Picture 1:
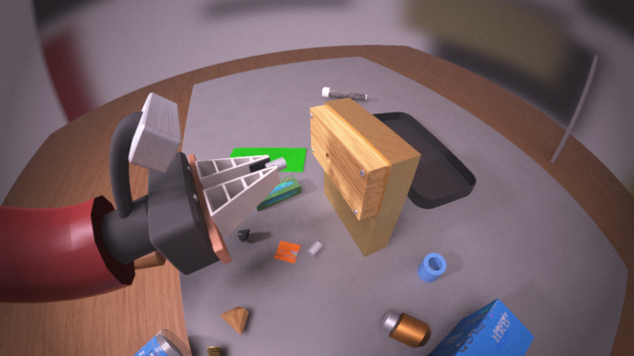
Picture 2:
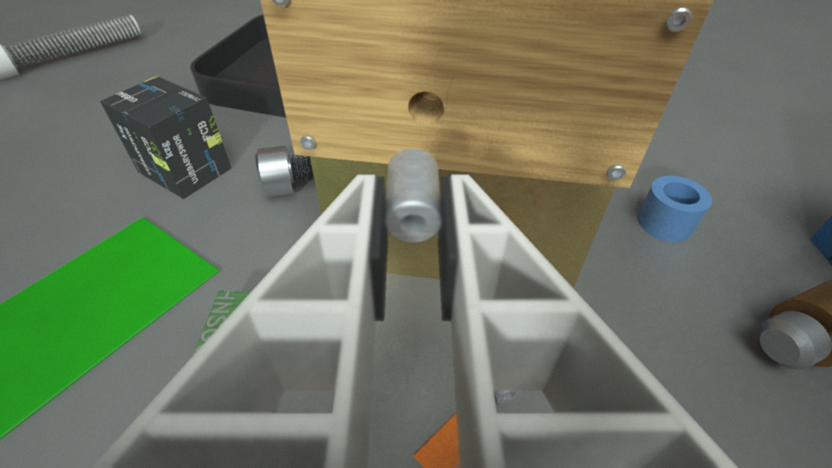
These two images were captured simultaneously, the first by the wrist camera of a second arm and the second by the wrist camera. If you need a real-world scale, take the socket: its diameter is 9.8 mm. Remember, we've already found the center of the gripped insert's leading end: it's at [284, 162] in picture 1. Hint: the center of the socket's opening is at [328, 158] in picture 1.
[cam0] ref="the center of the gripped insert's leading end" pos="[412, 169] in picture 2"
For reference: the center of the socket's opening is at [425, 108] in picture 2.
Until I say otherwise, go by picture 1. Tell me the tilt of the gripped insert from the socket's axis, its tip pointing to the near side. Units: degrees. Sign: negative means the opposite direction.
-7
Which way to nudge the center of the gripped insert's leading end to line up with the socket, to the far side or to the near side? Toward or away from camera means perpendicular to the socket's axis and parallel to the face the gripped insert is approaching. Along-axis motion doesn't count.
far side
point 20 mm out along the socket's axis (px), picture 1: [307, 164]
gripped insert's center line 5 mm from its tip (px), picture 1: [278, 165]
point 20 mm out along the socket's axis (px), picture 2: [414, 151]
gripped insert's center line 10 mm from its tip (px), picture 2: [413, 204]
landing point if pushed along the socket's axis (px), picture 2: [438, 71]
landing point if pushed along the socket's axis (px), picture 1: [329, 150]
